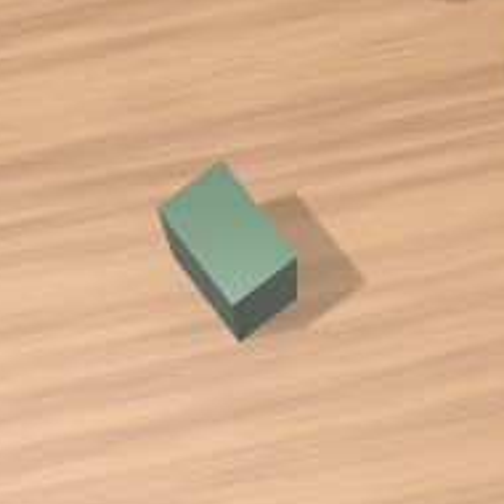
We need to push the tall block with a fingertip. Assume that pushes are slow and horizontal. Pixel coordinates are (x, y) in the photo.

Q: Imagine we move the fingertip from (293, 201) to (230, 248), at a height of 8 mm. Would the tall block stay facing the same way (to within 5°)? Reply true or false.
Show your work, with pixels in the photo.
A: In the photo, it goes mostly left.
The center of mass is at (231, 256). Projected to the push's height, it's at (233, 272).
The push's line passes above the center of mass.
Pushing left, above the center of mass, turns it counterclockwise.
Answer: false
